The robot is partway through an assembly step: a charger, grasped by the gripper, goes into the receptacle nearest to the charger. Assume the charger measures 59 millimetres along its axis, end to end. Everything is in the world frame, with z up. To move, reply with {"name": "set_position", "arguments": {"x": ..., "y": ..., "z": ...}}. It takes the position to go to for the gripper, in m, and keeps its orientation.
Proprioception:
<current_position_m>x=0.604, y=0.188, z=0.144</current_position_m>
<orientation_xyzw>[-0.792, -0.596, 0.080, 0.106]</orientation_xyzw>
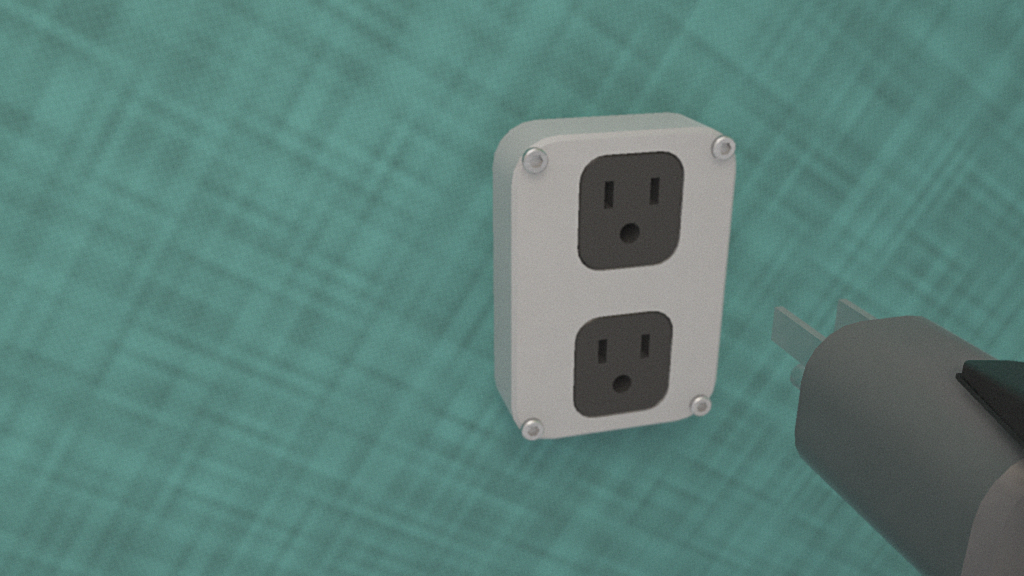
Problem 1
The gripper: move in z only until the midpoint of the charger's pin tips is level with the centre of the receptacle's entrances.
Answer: {"name": "set_position", "arguments": {"x": 0.604, "y": 0.188, "z": 0.061}}

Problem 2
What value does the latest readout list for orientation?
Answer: [-0.792, -0.596, 0.080, 0.106]

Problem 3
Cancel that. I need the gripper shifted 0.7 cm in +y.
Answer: {"name": "set_position", "arguments": {"x": 0.604, "y": 0.195, "z": 0.144}}
